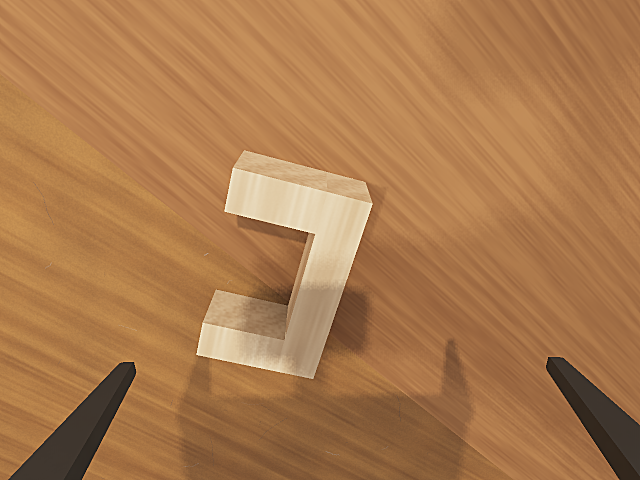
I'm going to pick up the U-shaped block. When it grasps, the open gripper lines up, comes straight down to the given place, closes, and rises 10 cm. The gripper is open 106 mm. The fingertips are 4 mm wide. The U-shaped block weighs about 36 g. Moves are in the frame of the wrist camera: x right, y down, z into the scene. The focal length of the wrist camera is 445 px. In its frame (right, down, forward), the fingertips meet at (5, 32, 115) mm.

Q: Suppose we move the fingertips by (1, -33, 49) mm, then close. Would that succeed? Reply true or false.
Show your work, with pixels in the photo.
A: Open fingertips: (193, 239) and (481, 236)
Their height above the table: 22 mm
Way in: clear.
The fingers overlap it by 4 mm from their tips.
Width at the pads: 17 mm
Once gripped, the pads press on it about 15° from head-on.
Weight: about 36 g
Center of mass: (293, 272), 26 mm horizontally from the middle of where it's gripped
The pads can hold that.
Answer: true
